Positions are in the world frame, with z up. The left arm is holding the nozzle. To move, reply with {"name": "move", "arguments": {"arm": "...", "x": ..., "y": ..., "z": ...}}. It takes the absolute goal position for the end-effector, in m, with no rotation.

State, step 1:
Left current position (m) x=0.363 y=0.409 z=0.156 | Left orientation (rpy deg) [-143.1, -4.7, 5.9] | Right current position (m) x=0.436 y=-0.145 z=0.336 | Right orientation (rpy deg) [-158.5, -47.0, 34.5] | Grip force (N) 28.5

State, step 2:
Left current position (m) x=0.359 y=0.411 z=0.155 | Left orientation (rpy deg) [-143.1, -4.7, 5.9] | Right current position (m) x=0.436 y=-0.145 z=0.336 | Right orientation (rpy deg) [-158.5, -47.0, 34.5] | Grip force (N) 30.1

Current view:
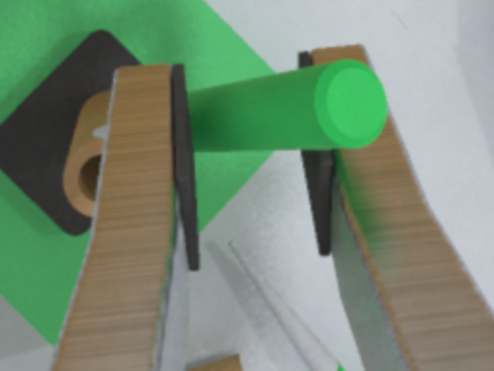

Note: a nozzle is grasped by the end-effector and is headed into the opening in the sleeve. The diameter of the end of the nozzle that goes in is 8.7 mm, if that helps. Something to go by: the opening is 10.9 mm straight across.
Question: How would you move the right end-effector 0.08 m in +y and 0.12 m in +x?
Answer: {"name": "move", "arguments": {"arm": "right", "x": 0.556, "y": -0.065, "z": 0.336}}
